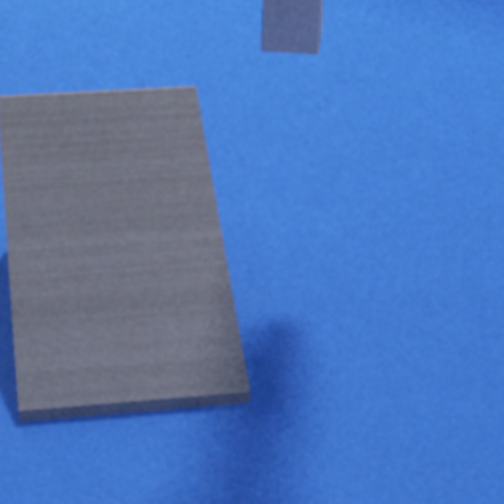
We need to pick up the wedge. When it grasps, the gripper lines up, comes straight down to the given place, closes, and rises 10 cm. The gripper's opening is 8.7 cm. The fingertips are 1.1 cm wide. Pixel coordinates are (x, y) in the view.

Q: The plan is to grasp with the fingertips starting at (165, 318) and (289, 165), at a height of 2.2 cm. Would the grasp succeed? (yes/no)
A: no
